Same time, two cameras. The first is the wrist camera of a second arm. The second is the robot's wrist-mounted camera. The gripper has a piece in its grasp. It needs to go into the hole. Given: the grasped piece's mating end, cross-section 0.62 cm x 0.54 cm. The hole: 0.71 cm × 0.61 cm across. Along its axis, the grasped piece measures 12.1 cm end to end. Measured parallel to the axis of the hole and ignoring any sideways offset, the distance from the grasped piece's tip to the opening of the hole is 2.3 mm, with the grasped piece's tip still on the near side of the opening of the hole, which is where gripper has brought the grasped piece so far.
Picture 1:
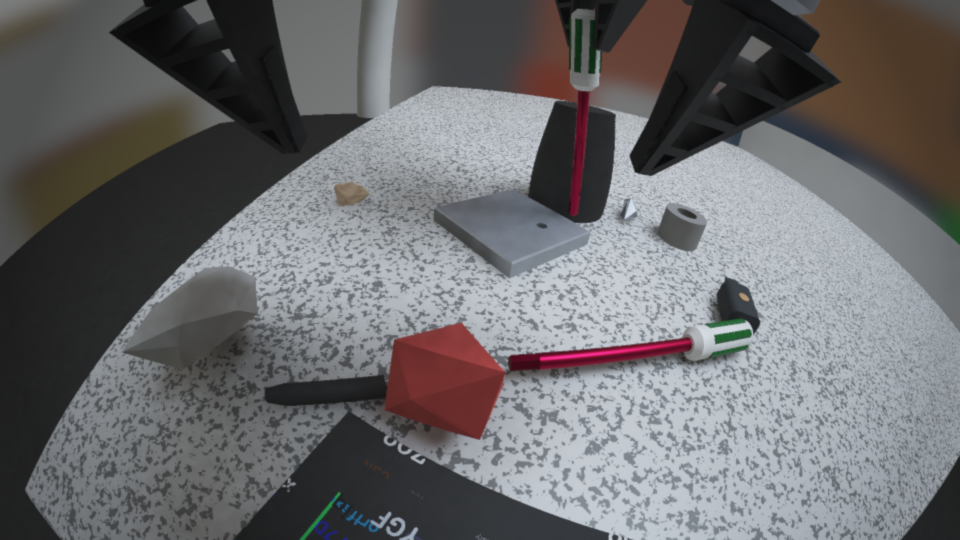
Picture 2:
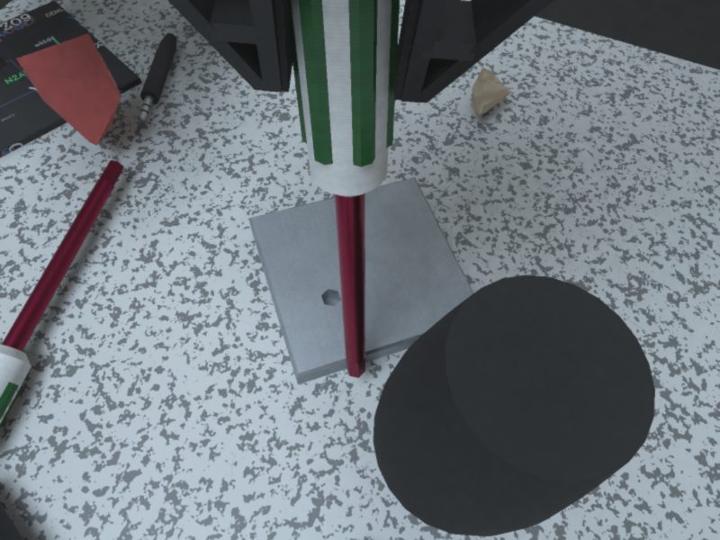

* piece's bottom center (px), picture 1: [573, 213]
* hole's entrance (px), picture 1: [542, 225]
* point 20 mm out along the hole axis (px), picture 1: [548, 193]
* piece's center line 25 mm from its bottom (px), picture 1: [576, 178]
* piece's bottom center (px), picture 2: [355, 370]
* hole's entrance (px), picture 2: [331, 297]
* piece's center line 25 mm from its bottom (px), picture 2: [354, 328]
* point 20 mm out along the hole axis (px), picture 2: [331, 270]
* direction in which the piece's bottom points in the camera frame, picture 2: [0.01, 0.63, 0.78]
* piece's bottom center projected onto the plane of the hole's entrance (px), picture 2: [355, 372]
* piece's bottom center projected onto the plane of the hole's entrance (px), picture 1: [572, 216]
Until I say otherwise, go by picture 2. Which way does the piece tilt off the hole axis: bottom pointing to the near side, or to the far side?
near side
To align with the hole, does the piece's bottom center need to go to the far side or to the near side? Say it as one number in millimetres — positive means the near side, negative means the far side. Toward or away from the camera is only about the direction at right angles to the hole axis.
-25.9
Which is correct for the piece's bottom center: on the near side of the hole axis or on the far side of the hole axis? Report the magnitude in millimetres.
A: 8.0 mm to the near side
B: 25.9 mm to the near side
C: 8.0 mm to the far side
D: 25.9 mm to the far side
B
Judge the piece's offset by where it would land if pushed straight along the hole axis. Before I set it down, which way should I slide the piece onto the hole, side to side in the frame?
Left
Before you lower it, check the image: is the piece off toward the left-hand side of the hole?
No
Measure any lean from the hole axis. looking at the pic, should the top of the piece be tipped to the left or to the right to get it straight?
right
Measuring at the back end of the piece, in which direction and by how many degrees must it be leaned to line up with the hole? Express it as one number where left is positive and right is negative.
-5°
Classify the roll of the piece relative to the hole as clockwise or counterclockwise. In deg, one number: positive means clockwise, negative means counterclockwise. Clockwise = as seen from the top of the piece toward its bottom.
3
